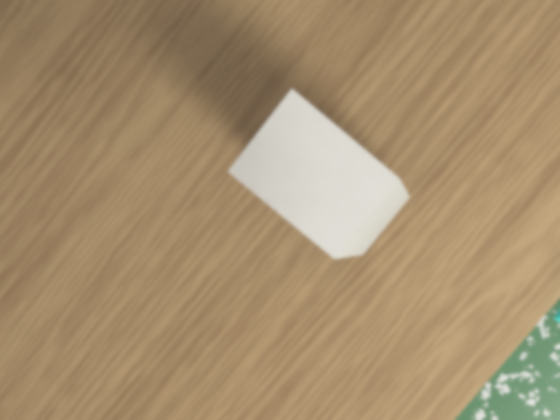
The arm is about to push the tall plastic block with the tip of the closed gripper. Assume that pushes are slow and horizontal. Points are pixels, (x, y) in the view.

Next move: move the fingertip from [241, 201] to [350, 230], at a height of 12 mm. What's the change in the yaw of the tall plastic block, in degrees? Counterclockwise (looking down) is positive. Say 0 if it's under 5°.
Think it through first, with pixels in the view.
In the view, it goes mostly right.
The center of mass is at [333, 186]. Projected to the push's height, it's at [343, 191].
The push's line passes below the center of mass.
Pushing right, below the center of mass, turns it counterclockwise.
Answer: 16
